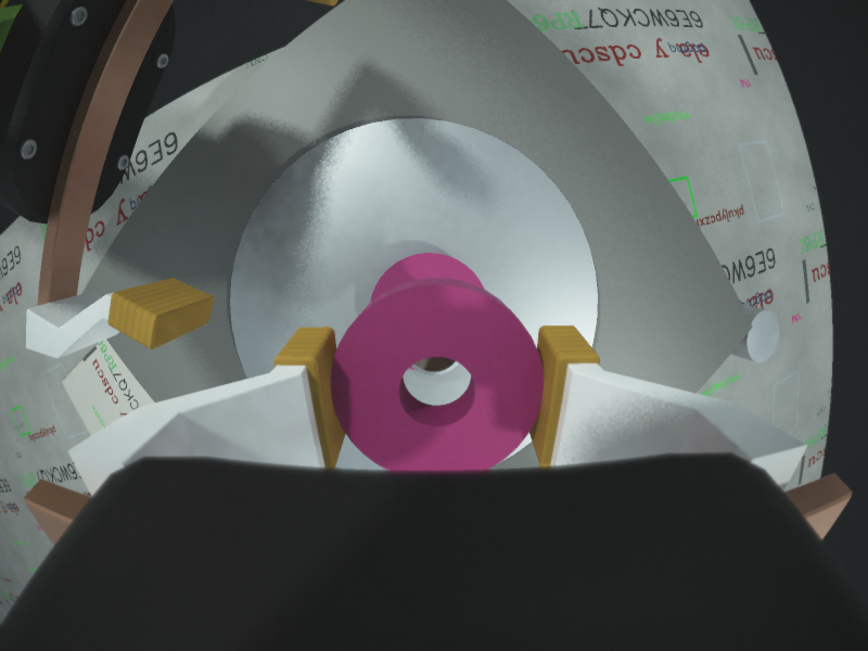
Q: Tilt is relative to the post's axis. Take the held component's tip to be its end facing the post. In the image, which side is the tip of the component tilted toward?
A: Right
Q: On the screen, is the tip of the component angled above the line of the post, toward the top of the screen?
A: Yes
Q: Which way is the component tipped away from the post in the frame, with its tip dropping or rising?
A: rising
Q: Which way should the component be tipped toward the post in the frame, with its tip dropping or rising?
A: dropping
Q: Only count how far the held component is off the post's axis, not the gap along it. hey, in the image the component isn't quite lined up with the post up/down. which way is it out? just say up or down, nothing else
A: down
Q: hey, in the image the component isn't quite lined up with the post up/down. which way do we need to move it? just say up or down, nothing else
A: up
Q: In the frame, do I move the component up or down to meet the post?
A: up
